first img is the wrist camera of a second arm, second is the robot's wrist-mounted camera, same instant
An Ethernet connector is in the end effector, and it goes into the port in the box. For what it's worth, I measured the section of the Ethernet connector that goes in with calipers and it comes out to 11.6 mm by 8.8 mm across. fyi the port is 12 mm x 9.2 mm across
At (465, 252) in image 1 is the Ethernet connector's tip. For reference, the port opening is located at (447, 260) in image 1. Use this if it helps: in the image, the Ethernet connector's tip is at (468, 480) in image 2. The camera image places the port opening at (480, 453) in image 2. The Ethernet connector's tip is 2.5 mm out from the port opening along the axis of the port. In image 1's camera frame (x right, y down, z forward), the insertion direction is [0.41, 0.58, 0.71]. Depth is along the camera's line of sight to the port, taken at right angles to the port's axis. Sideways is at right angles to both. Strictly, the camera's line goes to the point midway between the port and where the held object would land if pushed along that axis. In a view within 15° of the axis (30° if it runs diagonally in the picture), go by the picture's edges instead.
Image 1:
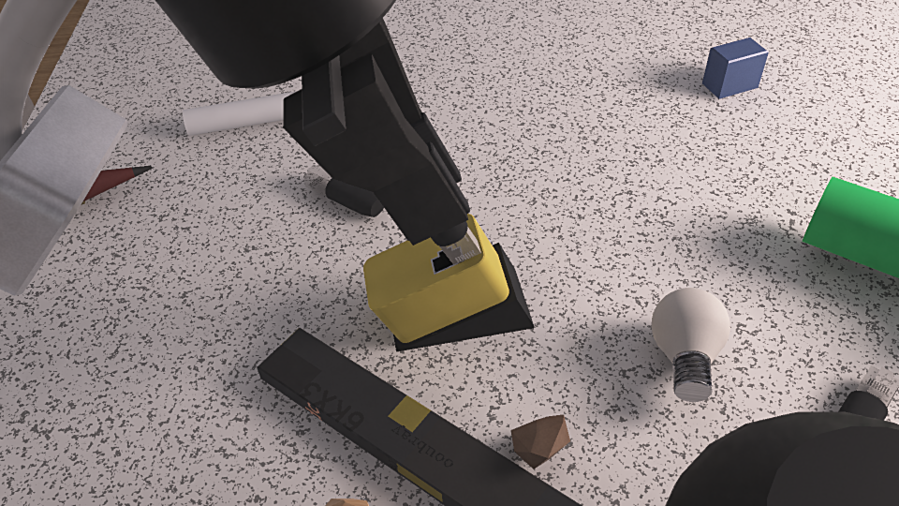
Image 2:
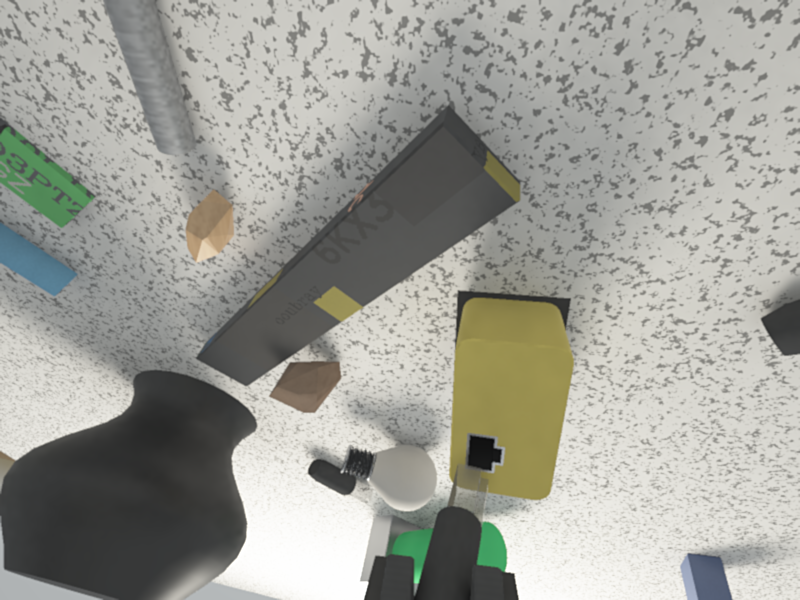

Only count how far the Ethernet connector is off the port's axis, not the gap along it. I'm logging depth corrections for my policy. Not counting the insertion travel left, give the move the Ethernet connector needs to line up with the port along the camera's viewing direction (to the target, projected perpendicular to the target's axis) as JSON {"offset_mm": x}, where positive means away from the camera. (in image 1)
{"offset_mm": 5}

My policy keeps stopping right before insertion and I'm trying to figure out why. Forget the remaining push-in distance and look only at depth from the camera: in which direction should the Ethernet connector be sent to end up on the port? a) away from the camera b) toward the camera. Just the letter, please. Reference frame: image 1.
a

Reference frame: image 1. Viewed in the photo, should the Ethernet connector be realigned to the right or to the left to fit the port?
Left

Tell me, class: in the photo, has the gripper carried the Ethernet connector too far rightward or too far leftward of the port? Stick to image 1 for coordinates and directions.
It has carried it too far rightward.

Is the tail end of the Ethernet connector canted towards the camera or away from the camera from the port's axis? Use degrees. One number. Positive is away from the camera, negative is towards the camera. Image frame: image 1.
-5

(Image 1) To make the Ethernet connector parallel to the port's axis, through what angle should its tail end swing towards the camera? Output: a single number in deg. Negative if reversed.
-5
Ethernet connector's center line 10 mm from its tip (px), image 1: (455, 239)
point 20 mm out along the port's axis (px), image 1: (425, 229)
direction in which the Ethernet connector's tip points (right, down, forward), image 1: [0.39, 0.51, 0.77]
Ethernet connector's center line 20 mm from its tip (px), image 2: (455, 542)
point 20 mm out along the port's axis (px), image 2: (477, 513)
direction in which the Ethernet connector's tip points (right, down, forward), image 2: [0.31, -0.39, 0.87]
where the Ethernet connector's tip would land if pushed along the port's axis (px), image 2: (469, 474)
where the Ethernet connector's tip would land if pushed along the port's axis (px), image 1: (468, 256)

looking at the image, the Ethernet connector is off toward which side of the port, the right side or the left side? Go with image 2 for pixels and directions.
the left side

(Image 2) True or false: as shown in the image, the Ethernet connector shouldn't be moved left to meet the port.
True
